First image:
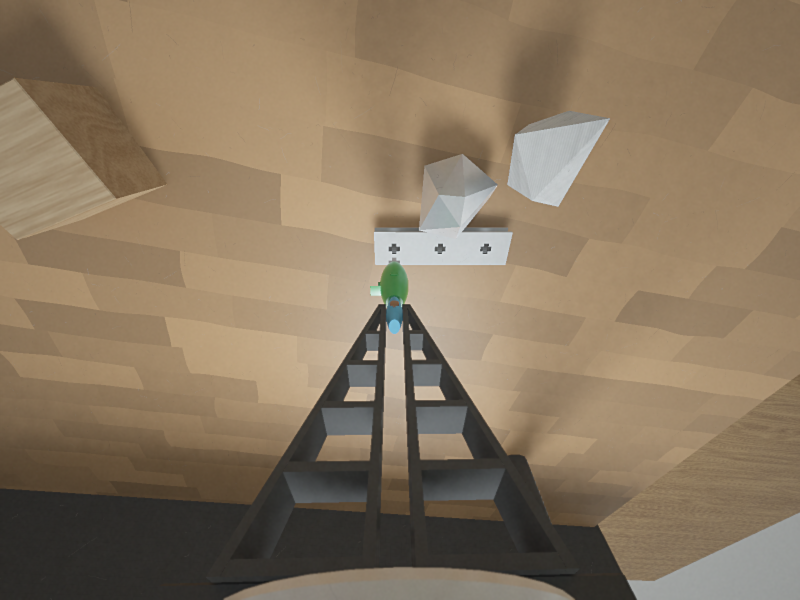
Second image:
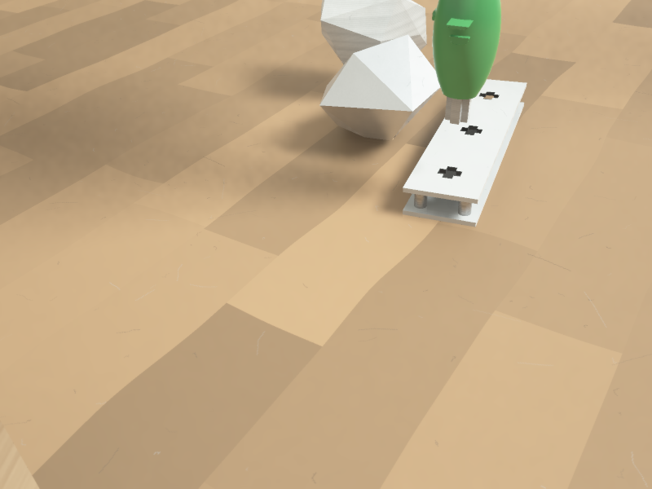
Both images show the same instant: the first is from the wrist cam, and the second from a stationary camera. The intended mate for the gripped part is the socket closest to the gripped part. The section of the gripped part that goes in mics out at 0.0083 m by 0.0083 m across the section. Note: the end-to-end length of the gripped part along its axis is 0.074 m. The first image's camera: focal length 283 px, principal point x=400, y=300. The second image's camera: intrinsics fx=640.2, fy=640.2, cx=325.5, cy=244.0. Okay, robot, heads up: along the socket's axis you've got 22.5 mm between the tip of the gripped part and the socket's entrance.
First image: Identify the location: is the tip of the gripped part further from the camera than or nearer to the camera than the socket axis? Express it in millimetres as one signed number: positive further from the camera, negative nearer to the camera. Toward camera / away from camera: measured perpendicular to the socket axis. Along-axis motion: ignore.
2

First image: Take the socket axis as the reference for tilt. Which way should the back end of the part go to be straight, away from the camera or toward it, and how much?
Toward the camera, 2.3 degrees.
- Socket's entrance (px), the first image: x=394, y=249
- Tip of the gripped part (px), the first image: x=394, y=262
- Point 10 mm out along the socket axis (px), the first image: x=394, y=253
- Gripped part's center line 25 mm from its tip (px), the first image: x=394, y=279
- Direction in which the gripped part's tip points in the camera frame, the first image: [-0.02, -0.57, 0.82]
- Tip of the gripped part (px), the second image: x=456, y=119
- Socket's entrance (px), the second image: x=449, y=172
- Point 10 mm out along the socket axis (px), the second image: x=451, y=149
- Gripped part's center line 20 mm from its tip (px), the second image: x=462, y=66
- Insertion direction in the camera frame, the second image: [0.07, 0.80, 0.59]
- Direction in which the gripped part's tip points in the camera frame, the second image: [0.03, 0.79, 0.61]
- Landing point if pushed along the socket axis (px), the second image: x=453, y=173
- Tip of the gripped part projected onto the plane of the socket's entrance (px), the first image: x=394, y=250
